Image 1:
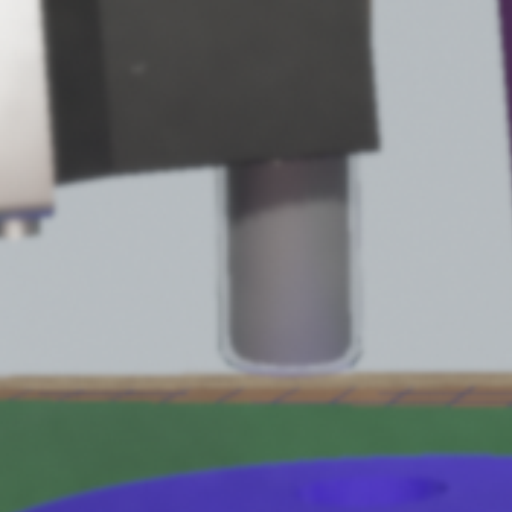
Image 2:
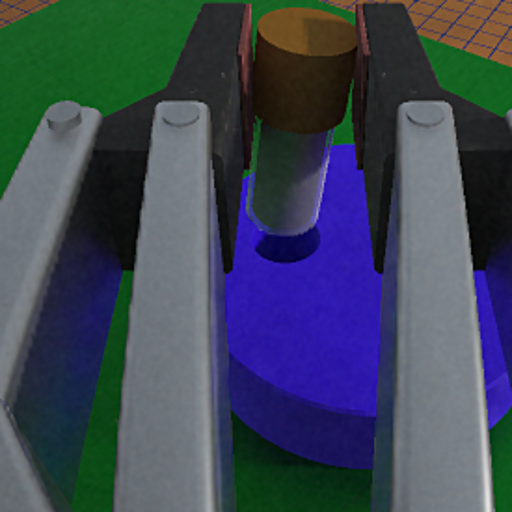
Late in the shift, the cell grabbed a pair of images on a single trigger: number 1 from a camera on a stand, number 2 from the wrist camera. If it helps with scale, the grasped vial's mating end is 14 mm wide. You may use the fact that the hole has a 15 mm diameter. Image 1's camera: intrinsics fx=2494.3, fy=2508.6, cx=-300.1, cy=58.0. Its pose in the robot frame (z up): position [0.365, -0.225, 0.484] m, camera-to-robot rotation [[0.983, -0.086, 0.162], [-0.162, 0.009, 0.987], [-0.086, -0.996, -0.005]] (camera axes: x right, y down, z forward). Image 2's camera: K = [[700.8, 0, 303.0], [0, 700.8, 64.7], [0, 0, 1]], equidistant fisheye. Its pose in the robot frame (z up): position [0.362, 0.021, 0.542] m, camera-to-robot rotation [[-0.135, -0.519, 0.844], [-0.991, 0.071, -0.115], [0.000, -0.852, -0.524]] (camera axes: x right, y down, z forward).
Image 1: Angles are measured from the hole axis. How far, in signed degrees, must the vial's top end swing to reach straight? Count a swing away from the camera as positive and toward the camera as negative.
+7°
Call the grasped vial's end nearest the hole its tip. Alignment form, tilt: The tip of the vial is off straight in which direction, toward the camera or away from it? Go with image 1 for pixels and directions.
The tip is off straight by 7° away from the camera.
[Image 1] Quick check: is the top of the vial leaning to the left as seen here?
No.
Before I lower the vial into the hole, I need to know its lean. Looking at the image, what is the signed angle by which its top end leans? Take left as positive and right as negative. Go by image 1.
-4°
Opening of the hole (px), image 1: (370, 490)
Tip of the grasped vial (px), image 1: (290, 360)
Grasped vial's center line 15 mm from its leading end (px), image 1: (287, 212)
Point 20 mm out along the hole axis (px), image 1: (353, 290)
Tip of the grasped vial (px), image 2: (281, 214)
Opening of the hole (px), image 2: (285, 237)
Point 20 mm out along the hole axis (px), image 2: (283, 166)
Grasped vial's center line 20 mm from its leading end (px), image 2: (293, 131)
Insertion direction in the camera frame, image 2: [0.00, 0.85, 0.52]
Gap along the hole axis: 13.5 mm
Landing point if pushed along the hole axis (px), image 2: (282, 260)
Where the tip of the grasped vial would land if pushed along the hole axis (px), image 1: (301, 496)
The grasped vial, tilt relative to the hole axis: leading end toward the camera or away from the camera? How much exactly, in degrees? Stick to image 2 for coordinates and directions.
1 deg toward
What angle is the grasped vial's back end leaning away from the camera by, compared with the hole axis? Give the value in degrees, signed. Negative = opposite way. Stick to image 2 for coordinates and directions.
1
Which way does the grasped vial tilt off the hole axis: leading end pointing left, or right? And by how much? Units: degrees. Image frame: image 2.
7 deg left
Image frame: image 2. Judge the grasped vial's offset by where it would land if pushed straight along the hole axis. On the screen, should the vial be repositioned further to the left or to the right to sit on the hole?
It should be repositioned further to the right.
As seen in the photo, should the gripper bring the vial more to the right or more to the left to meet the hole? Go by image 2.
It should bring it more to the right.
